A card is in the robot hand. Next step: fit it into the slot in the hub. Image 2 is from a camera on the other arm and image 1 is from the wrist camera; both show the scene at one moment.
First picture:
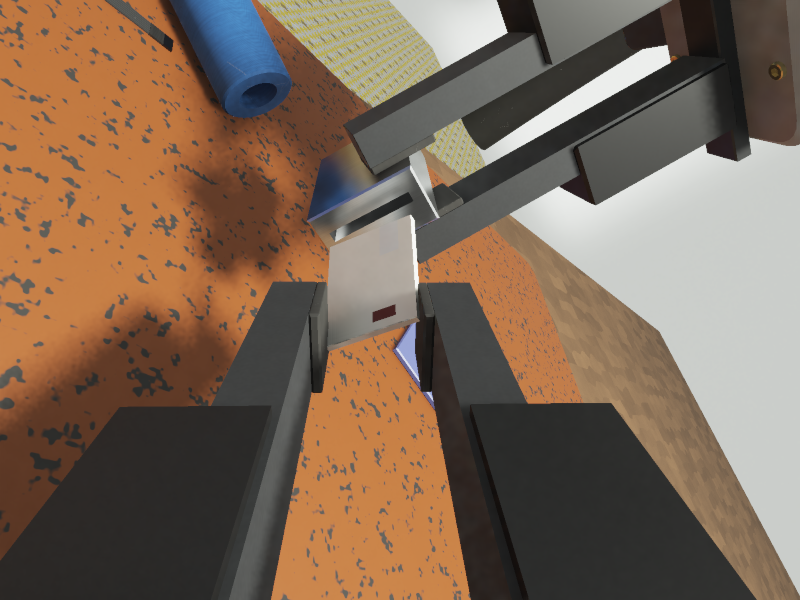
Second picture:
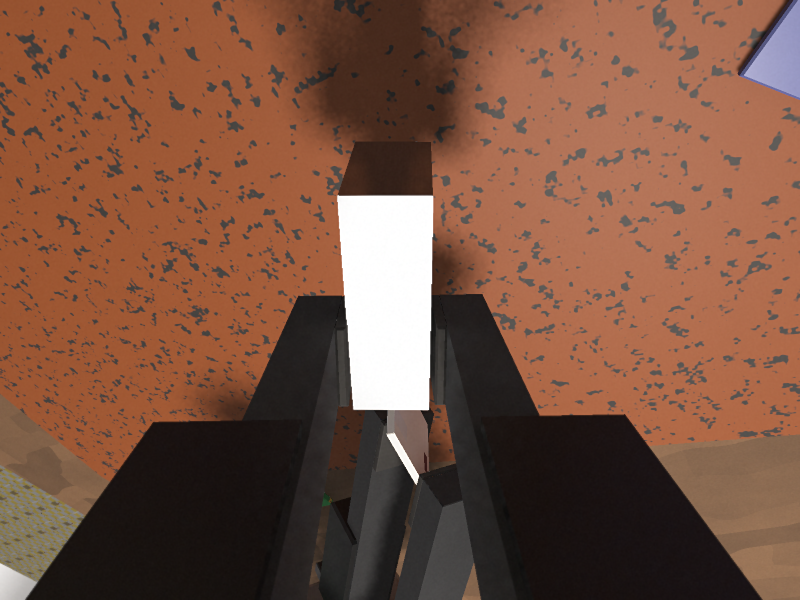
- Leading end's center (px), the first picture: [371, 233]
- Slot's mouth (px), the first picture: [370, 217]
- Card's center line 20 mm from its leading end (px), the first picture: [371, 293]
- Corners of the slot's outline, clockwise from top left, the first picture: [329, 233], [408, 191], [413, 201], [335, 241]
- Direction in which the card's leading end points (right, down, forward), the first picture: [-0.04, -0.79, 0.61]
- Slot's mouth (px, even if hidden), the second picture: [389, 366]
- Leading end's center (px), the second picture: [391, 395]
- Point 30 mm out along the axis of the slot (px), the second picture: [392, 448]
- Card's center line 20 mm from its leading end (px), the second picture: [413, 437]
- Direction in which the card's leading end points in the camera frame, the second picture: [-0.30, -0.71, -0.64]
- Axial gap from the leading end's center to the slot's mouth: 10 mm
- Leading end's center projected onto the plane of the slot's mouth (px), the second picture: [390, 366]
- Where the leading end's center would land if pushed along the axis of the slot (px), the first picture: [371, 217]

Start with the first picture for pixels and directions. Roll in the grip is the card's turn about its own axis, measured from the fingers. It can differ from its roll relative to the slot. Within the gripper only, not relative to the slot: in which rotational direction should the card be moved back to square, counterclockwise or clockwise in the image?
Clockwise

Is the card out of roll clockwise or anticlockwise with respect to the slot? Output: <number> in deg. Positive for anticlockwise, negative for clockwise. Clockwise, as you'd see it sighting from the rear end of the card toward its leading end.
0

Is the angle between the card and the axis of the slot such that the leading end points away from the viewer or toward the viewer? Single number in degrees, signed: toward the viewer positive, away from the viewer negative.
20

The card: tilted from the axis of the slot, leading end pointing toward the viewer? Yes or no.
Yes

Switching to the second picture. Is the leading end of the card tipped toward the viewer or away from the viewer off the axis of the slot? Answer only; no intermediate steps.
Toward

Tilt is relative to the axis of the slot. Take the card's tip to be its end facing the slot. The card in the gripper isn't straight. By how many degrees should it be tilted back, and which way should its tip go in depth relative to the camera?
9°, tip away from the camera
